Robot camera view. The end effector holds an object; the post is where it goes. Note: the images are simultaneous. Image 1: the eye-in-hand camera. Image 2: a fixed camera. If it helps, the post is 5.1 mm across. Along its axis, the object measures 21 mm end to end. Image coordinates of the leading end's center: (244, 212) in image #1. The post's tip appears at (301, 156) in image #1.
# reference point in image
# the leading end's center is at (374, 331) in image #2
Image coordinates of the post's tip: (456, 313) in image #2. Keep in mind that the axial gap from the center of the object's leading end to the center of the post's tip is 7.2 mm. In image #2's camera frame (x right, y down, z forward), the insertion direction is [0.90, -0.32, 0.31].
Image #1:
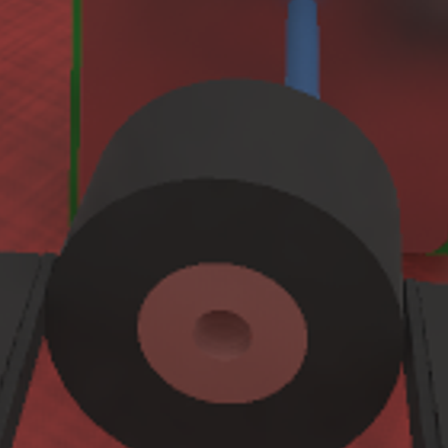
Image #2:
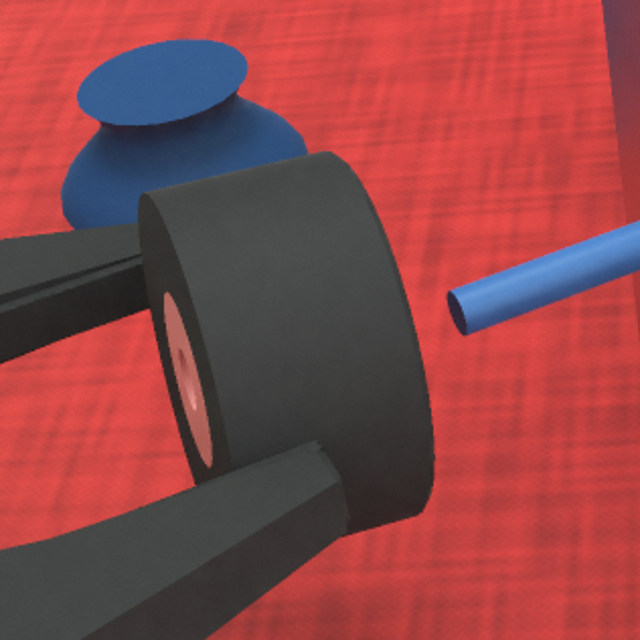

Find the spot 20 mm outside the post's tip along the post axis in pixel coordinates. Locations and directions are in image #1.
(301, 270)
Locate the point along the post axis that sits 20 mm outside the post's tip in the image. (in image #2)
(280, 379)
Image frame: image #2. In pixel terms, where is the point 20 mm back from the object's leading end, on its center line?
(194, 377)
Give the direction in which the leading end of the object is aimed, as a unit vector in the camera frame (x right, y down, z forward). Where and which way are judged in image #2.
[0.93, -0.22, 0.29]
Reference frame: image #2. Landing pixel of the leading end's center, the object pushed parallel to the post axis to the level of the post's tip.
(434, 308)
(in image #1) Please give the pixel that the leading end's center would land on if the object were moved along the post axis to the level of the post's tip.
(247, 174)
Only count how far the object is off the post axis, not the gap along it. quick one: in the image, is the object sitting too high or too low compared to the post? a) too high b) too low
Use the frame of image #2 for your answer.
a
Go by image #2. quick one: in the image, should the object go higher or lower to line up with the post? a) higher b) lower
b
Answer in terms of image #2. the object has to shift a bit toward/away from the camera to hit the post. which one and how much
toward, 8.0 mm
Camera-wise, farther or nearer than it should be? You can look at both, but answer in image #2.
Farther
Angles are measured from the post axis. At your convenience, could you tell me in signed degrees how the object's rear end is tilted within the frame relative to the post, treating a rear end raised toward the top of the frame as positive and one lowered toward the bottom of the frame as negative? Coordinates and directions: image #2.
+6°
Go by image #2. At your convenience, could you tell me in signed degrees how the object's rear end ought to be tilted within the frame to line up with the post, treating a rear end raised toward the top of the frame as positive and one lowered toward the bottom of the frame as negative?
-6°
